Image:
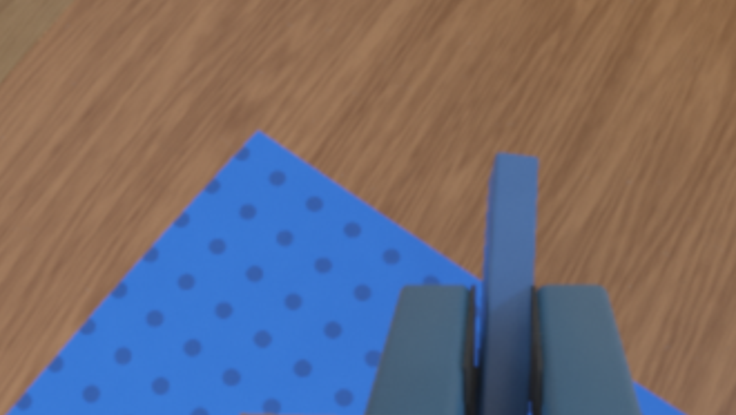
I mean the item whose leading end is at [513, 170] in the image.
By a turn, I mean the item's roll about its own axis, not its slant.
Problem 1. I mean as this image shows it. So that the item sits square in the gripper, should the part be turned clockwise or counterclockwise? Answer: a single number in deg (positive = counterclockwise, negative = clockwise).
+9

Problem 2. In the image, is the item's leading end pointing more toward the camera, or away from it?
away
